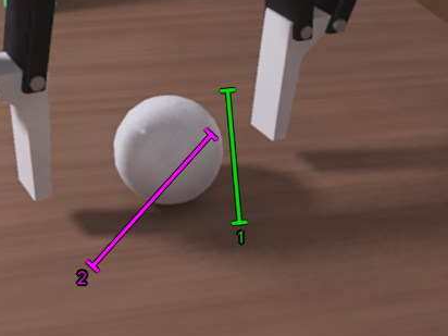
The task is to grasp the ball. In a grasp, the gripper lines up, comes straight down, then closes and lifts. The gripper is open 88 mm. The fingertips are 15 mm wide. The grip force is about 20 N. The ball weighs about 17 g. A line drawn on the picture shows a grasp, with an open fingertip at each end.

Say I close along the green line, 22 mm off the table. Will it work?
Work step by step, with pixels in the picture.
Open fingertips: (239, 222) and (227, 90)
Way in: clear.
The fingers overlap it by 9 mm from their tips.
They only catch its edge, so the first finger pushes it aside.
Answer: No
